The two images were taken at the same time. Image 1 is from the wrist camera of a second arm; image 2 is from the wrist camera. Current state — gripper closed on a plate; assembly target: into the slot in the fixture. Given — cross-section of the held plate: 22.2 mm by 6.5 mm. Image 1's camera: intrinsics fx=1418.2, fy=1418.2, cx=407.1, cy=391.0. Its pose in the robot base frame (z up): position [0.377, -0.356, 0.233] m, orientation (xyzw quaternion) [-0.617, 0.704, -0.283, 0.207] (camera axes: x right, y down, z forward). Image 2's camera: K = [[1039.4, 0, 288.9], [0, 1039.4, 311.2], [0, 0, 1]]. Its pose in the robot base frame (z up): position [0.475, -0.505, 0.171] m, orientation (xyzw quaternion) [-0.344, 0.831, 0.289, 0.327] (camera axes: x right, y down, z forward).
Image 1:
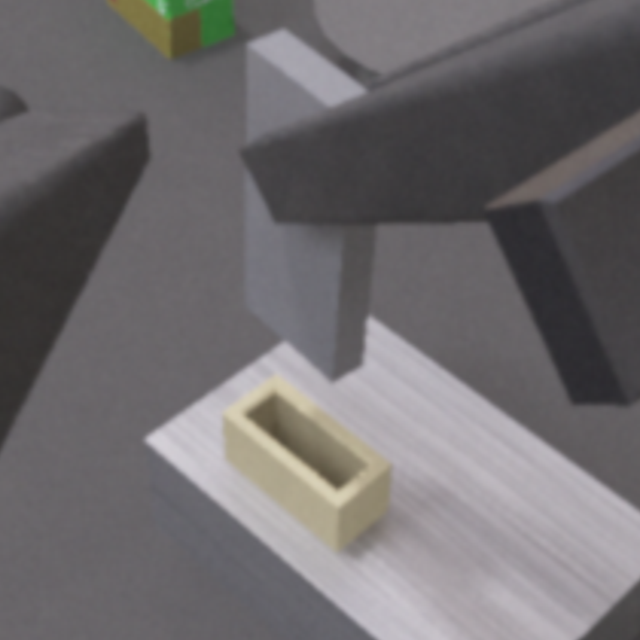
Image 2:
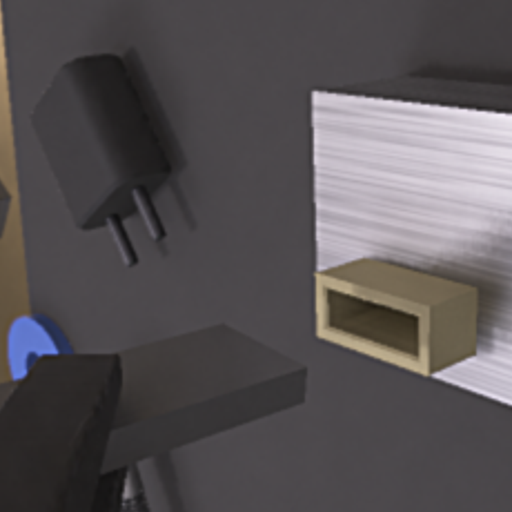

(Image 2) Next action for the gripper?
Tilt the plate's tail end 3 degrees down in the image, pivoting on its tip. Turn it 5 degrees counterclockwise, as seen from its tail end. Shift the plate 0.0007 m toward the camera. Then push it straight in.
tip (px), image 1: (303, 335)
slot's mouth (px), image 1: (306, 437)
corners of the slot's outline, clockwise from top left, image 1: (242, 412), (276, 389), (370, 463), (338, 489)
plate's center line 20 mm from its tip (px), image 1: (308, 241)
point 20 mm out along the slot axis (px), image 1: (306, 360)
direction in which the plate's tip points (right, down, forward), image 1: [-0.09, 0.68, 0.72]
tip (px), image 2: (263, 361)
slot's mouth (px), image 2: (369, 322)
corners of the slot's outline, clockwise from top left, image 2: (325, 288), (417, 317), (417, 358), (326, 327)
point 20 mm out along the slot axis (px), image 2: (290, 352)
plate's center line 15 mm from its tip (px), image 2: (192, 383)
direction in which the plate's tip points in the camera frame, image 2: [0.75, -0.21, 0.63]
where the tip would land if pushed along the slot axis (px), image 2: (367, 322)
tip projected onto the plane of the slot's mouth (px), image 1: (302, 436)
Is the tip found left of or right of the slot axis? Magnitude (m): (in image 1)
0.0006 m left
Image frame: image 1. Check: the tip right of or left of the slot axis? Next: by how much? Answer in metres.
0.0006 m left
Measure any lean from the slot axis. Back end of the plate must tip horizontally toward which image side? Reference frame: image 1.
Left
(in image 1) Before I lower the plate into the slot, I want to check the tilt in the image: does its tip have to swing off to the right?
Yes
